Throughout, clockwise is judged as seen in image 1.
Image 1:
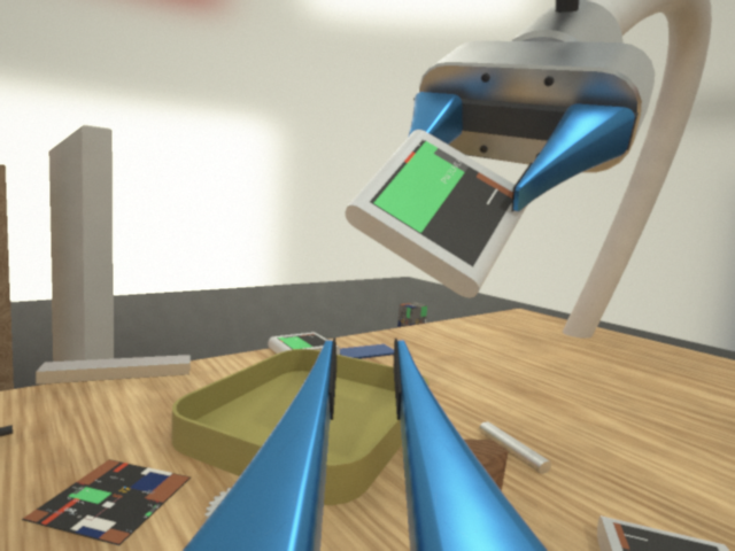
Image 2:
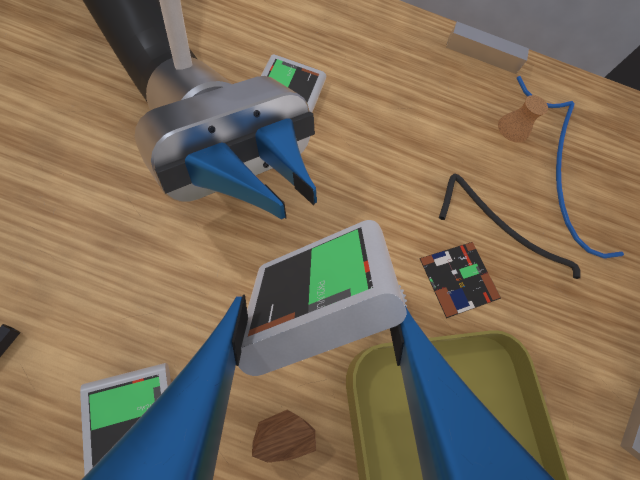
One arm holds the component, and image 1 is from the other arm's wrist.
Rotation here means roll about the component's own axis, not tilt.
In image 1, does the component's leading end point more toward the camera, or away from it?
toward
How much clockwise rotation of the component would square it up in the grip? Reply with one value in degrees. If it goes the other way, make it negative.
-26
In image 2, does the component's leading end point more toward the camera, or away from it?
away
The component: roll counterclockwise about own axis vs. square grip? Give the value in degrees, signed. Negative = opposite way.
-26
